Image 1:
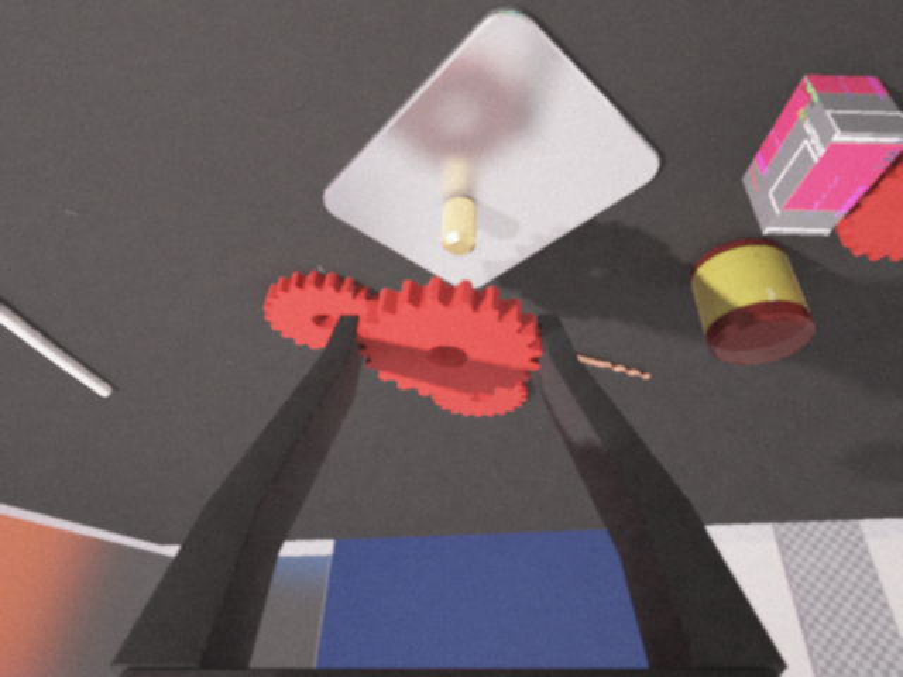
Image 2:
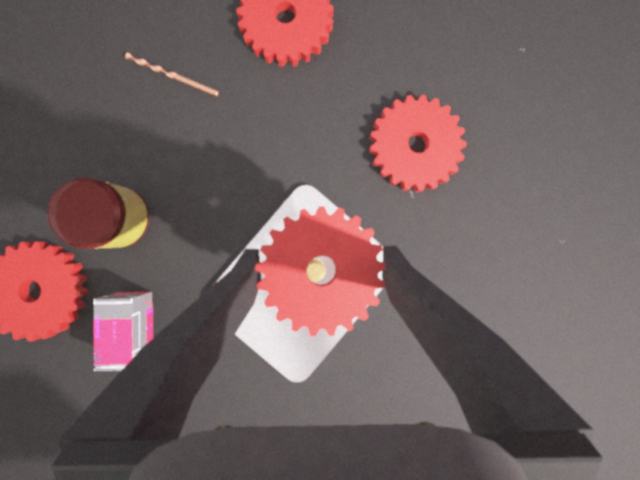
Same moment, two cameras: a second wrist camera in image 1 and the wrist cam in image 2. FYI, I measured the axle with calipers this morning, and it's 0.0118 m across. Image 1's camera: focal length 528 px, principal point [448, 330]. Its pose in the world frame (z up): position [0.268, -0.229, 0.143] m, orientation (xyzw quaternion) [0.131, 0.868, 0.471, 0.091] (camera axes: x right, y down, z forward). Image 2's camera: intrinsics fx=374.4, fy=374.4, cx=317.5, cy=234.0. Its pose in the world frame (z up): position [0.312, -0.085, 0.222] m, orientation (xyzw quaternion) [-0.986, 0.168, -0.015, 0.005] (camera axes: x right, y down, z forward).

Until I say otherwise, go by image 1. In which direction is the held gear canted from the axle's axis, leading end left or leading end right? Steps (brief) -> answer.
Leading end at [449, 335]
10 mm back along its center line: [447, 363]
If it were straight, that would be at [448, 363]
The difference has a component of 1.6 px left
At about 3.36 px/mm, that's 1.6 / 3.36 = 0.5 mm
Its rear end leans asin(0.5 / 10) = 3° that way, so its leading end points right
So: right
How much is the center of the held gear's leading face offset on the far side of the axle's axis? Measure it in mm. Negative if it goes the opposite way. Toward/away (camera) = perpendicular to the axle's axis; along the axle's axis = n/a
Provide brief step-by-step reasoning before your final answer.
Leading end at [449, 335], axle at [458, 248]
Gap along the axis ≈ 32.6 mm
Pushed straight on, it lands at [452, 254]
Its miss has a component of 6.2 px away from the camera
Scale that way ≈ 1.97 px/mm
Offset = 6.2 / 1.97 = 3.1 mm
So: 3.1
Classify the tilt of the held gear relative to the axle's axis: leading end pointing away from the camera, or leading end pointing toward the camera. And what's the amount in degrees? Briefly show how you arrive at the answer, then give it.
If it were straight, the held gear would be seen about 58° from end-on
It's seen about 57° from end-on
Its rear end leans 58 - 57 = 1° toward the camera, so its leading end points away from the camera
So: 1 degree away
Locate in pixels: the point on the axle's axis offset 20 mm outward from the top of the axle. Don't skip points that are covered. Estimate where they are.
[457, 296]
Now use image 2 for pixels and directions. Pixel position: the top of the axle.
[314, 270]
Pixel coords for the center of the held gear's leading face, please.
[320, 269]
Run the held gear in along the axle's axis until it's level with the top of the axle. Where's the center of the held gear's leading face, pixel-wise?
[318, 264]
